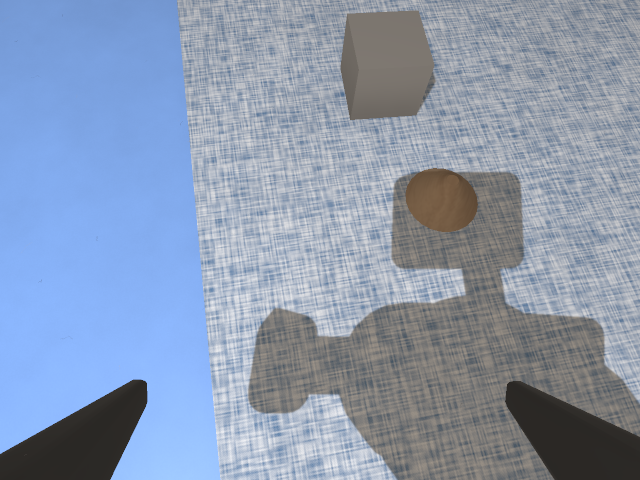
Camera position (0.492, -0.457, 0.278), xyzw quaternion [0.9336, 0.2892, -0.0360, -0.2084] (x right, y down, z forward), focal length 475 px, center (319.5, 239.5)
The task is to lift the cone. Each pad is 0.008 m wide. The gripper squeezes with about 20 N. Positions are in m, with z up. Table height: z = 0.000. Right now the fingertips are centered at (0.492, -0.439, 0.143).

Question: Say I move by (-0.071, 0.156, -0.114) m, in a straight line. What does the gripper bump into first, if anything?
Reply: Nothing
